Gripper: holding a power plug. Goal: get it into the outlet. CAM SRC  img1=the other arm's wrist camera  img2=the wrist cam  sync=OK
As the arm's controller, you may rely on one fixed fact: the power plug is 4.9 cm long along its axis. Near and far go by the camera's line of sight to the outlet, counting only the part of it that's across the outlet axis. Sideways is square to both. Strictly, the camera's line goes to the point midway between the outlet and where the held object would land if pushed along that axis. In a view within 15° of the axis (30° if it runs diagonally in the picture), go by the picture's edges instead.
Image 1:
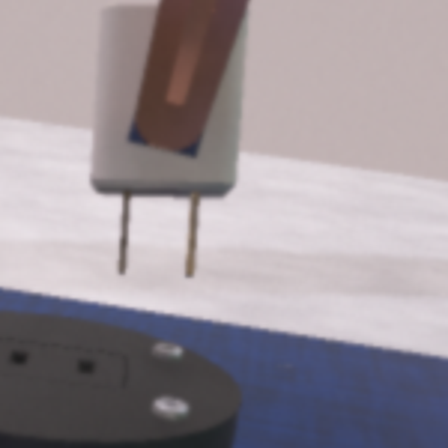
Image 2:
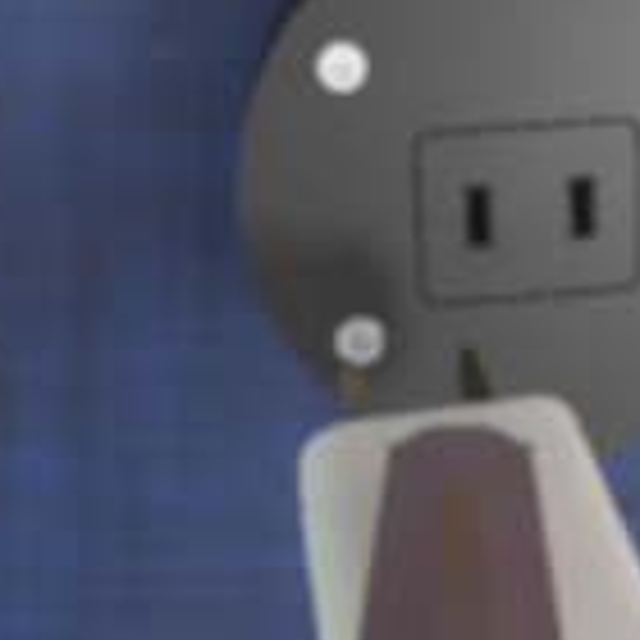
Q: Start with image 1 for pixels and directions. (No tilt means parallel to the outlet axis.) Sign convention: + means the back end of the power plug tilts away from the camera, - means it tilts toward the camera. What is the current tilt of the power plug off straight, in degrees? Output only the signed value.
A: +14
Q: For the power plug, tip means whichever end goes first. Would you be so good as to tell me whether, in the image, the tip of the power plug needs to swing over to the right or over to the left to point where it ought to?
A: It needs to swing 4° over to the left.
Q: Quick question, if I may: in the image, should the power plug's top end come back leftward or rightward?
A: It should come back 4° rightward.
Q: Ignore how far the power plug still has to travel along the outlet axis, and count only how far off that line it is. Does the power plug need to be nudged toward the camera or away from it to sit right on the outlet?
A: Toward it
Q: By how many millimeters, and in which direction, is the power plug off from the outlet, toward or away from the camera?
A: 12.4 mm away from the camera
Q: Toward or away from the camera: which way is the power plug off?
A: Away from the camera
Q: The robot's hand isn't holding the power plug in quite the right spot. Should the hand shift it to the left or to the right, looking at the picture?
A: It should shift it to the left.
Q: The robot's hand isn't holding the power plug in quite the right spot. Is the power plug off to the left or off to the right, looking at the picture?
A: It's off to the right.
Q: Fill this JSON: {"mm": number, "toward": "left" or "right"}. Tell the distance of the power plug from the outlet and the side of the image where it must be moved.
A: {"mm": 16.8, "toward": "left"}
